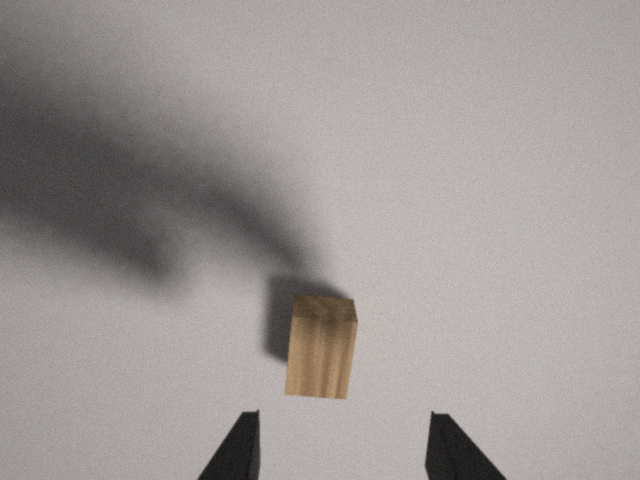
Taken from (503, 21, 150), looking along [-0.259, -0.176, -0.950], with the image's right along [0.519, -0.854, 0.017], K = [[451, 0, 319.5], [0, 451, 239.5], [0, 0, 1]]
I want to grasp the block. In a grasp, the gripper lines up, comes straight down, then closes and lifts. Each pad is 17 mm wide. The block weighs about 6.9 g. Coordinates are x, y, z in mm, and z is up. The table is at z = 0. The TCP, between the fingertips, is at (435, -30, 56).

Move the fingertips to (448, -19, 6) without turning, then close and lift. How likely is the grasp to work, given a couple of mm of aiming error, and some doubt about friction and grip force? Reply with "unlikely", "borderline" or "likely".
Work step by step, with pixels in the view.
Open fingertips: (265, 296) and (388, 298)
Their height above the table: 6 mm
Way in: clear.
The fingers overlap it by 11 mm from their tips.
Width at the pads: 21 mm
Once gripped, the pads press on it head-on.
Weight: about 6.9 g
Center of mass: (319, 345), 14 mm horizontally from the middle of where it's gripped
The pads can hold that.
Answer: likely
